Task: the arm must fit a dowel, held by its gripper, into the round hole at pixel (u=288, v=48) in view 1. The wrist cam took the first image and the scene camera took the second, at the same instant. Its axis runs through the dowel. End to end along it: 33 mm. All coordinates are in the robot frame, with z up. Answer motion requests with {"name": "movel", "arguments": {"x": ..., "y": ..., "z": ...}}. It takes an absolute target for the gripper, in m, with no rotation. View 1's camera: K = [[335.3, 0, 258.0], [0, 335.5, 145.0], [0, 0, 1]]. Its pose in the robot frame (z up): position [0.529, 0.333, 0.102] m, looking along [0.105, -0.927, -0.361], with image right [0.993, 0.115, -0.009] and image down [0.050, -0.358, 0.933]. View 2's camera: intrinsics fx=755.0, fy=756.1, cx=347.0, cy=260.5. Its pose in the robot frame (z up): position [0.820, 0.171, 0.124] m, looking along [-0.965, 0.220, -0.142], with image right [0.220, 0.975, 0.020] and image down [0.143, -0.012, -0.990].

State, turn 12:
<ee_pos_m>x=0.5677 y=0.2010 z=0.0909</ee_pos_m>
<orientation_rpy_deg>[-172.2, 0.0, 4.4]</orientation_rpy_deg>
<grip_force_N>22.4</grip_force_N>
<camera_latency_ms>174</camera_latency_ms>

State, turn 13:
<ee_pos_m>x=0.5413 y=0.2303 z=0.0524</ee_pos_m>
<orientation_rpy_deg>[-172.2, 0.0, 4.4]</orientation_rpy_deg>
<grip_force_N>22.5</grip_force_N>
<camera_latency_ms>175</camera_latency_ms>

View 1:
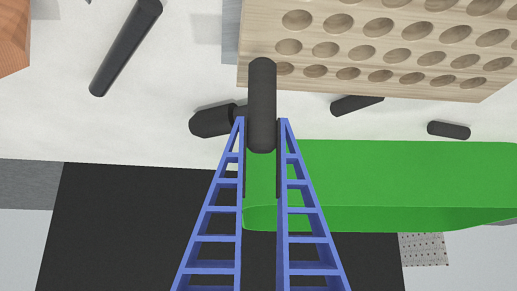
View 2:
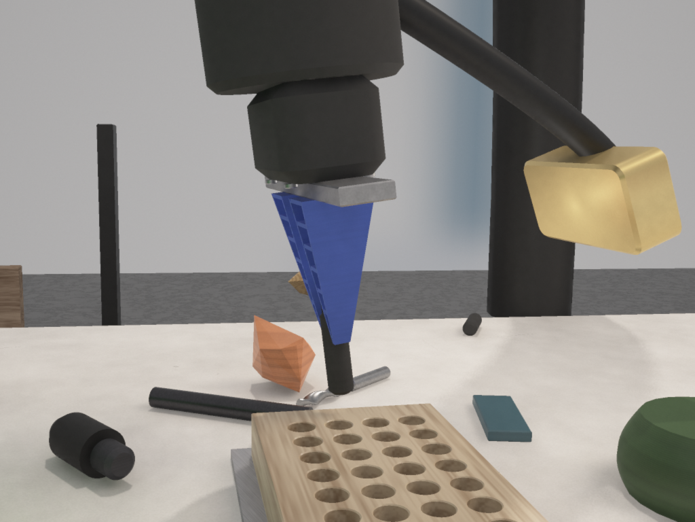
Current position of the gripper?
x=0.5413 y=0.2303 z=0.0524
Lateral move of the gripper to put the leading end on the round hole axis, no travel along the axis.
{"name": "movel", "arguments": {"x": 0.5516, "y": 0.2271, "z": 0.0524}}
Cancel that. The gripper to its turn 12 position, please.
{"name": "movel", "arguments": {"x": 0.5677, "y": 0.2010, "z": 0.0909}}
